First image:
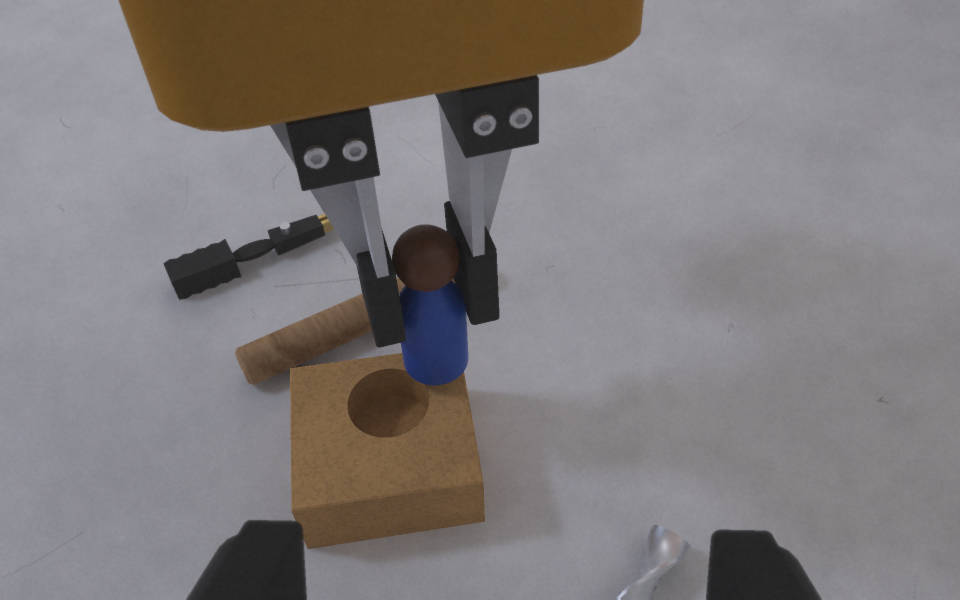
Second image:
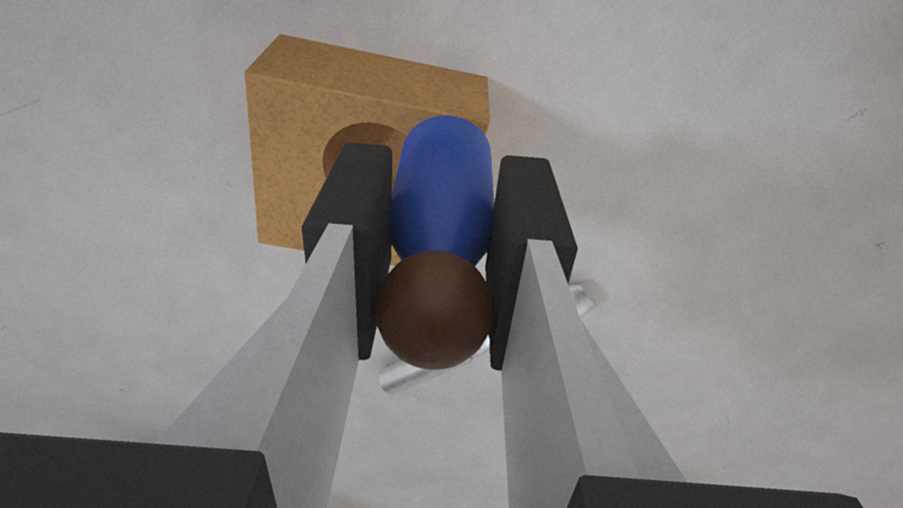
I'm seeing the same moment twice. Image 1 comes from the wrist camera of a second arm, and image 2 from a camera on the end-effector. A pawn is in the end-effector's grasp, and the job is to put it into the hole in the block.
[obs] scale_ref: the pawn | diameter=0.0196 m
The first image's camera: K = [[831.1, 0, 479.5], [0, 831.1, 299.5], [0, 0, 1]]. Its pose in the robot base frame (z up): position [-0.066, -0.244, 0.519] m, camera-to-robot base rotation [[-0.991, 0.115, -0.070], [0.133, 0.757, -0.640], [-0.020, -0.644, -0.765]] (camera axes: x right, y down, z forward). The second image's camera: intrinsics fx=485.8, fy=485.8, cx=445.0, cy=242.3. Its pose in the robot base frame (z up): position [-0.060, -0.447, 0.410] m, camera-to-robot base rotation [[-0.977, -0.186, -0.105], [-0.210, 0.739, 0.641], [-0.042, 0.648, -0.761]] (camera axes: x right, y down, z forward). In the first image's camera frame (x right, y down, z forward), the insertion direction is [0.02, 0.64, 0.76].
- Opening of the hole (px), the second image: [373, 169]

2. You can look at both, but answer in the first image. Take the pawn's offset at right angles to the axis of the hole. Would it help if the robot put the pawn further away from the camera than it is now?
No

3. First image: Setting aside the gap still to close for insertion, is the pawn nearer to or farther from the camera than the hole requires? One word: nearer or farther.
farther
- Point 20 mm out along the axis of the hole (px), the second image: [358, 221]
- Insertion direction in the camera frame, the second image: [0.04, -0.65, 0.76]
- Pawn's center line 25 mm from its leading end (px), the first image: [430, 306]
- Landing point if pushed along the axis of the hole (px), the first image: [437, 367]
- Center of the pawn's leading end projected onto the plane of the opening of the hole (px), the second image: [447, 145]
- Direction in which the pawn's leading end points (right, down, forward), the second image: [0.04, -0.65, 0.76]
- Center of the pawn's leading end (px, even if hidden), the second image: [446, 155]
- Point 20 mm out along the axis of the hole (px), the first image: [380, 362]
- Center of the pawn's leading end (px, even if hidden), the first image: [436, 359]
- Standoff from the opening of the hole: 4 mm
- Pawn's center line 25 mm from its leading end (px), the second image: [441, 227]
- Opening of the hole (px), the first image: [388, 402]

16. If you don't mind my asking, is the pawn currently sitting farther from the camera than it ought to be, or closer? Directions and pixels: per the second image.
closer

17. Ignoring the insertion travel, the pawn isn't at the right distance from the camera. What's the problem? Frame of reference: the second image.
It's too close to the camera.
